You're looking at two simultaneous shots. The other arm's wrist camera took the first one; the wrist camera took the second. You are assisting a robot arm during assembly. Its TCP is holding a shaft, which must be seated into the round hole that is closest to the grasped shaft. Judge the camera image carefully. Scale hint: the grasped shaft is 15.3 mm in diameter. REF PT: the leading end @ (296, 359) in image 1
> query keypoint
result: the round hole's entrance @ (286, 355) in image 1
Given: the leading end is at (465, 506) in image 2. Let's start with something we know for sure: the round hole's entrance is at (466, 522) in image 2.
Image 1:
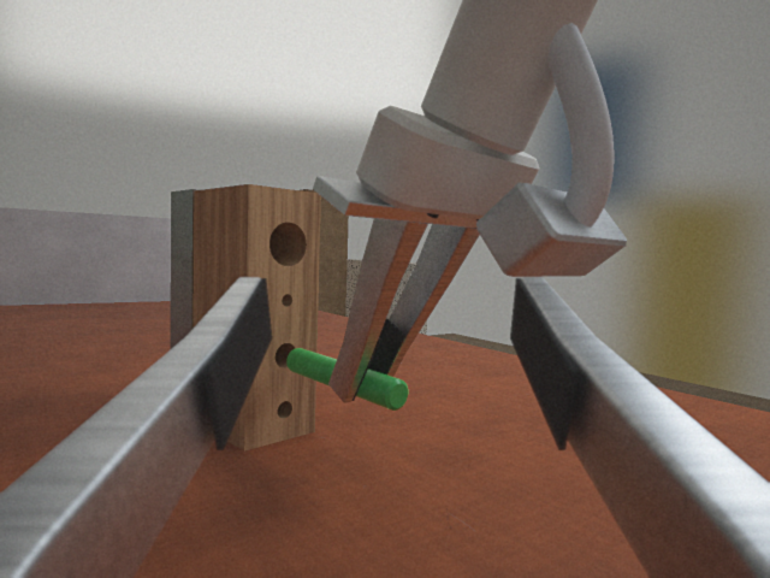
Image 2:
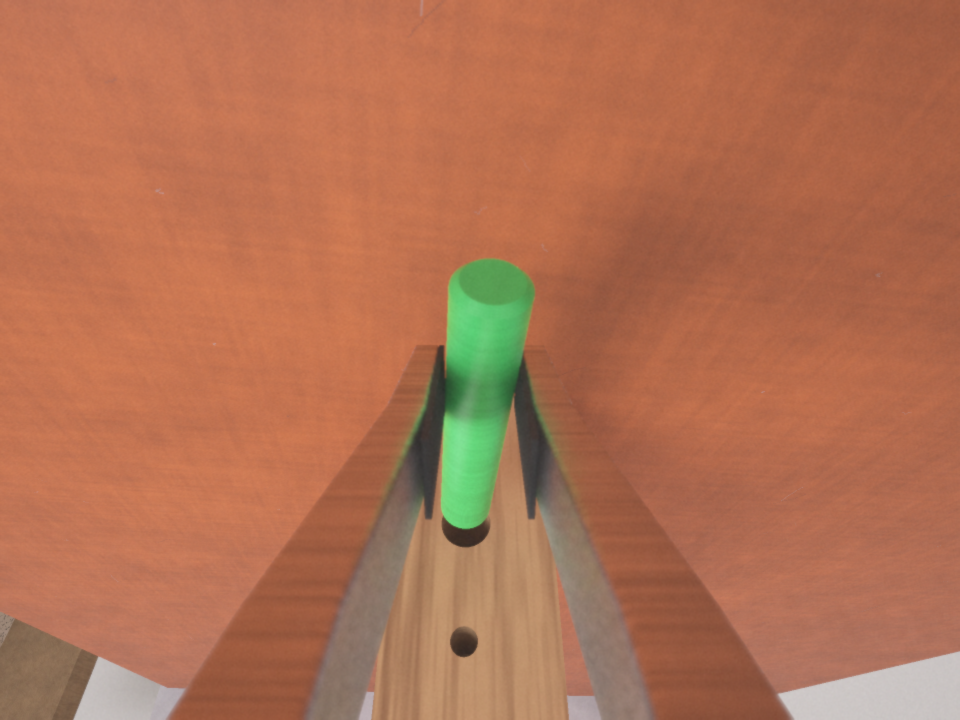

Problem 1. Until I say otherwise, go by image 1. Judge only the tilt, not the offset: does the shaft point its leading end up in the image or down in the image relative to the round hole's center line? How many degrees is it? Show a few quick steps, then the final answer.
Leading end at (296, 359)
50 mm back along its center line: (343, 376)
If it were straight, that would be at (349, 375)
The difference has a component of 2.5 px down in the image
At about 1.85 px/mm, that's 2.5 / 1.85 = 1.4 mm
Its tail end leans asin(1.4 / 50) = 2° that way, so its leading end points up in the image
So: up, 2°
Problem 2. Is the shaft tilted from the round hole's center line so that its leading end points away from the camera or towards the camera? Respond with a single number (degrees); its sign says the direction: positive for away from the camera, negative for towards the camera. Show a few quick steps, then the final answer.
If it were straight, the shaft would be seen about 37° from end-on
It's seen about 33° from end-on
Its tail end leans 37 - 33 = 4° towards the camera, so its leading end points away from the camera
So: 4
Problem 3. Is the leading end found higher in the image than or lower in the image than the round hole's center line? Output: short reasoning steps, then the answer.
Leading end at (296, 359), round hole at (286, 355)
Gap along the axis ≈ 11.0 mm
Pushed straight in, it lands at (286, 356)
Its miss has a component of 1.2 px down in the image
Scale that way ≈ 1.61 px/mm
Offset = 1.2 / 1.61 = 0.7 mm
So: lower
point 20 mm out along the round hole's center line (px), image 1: (304, 361)
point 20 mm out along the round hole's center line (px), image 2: (464, 497)
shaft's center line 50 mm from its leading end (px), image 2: (475, 420)
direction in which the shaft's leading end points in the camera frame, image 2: [-0.07, 0.63, 0.78]
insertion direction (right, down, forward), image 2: [0.00, 0.63, 0.78]
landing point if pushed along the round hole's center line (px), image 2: (466, 520)
